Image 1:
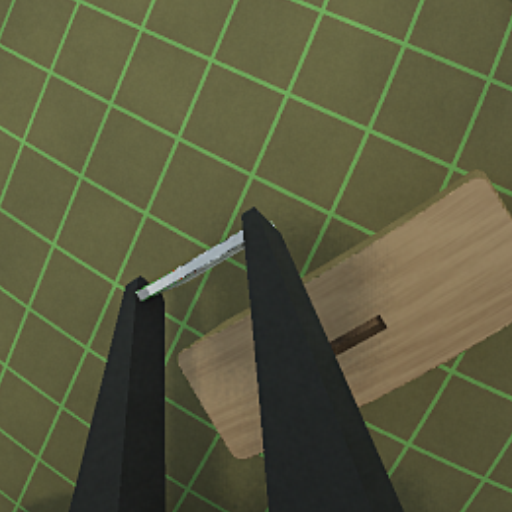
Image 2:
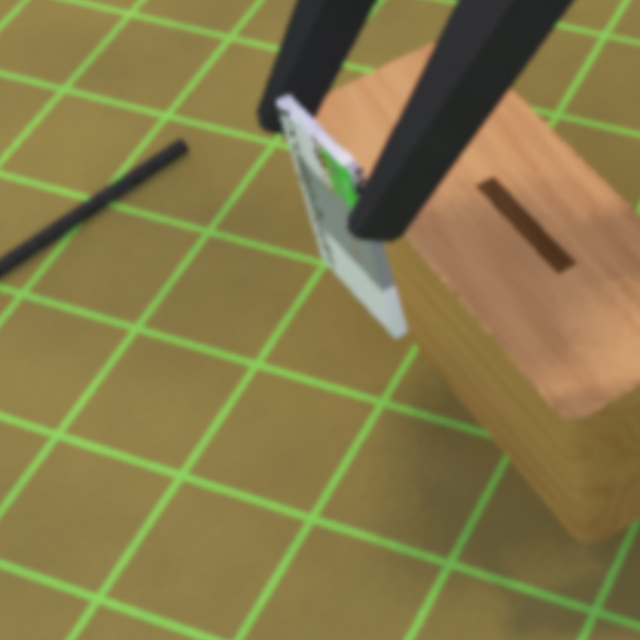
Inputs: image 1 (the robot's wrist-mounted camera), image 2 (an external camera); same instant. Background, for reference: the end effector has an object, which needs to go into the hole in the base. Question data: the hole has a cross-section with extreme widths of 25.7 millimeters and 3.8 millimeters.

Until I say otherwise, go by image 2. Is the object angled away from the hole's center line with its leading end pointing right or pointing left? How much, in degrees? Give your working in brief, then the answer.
Leading end at [364, 295]
30 mm back along its center line: [321, 143]
If it were straight, that would be at [333, 157]
The difference has a component of 10.7 px left
At about 6.95 px/mm, that's 10.7 / 6.95 = 1.5 mm
Its tail end leans asin(1.5 / 30) = 3° that way, so its leading end points right
So: Right, 3°
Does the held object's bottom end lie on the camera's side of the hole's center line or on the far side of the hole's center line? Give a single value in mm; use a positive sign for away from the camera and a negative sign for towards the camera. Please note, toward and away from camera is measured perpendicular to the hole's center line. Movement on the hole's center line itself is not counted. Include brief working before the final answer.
Image 2: leading end at [364, 295], hole at [525, 223]
Image 1: leading end at [229, 251], hole at [336, 347]
Let g be the gap along the axis, d the offset away from image 2's camera, and s the offset to the right in image 2
s ≈ -27.2 mm
In image 2 it looks -7.4 mm out along the axis: 0.69 g + 0.72 d + 0.04 s = -7.4
In image 1 it looks -4.6 mm out along the axis: 0.34 g - 0.6 d + 0.73 s = -4.6
Solving: g = 10.9 mm, d = -19.2 mm
So: -19.2
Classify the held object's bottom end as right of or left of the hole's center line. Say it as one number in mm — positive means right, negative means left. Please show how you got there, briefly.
Leading end at [364, 295], hole at [525, 223]
Gap along the axis ≈ 11.0 mm
Pushed straight in, it lands at [375, 342]
Its miss has a component of 168.5 px left
Scale that way ≈ 6.19 px/mm
Offset = 168.5 / 6.19 = 27.2 mm
So: -27.2
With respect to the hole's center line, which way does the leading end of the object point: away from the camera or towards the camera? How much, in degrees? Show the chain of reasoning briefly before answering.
If it were straight, the object would be seen about 43° from end-on
It's seen about 50° from end-on
Its tail end leans 50 - 43 = 7° away from the camera, so its leading end points towards the camera
So: Towards, 7°
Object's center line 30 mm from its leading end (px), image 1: [193, 265]
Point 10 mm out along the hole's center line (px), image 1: [328, 359]
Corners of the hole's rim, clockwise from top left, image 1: [287, 364], [379, 314], [387, 327], [295, 377]
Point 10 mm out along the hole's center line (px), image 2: [519, 181]
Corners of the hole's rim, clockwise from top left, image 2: [474, 185], [493, 175], [577, 263], [558, 274]
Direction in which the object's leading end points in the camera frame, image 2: [0.15, 0.82, 0.56]
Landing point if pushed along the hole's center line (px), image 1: [244, 244]
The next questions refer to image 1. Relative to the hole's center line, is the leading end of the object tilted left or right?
Left
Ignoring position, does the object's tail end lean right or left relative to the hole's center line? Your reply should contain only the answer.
Right
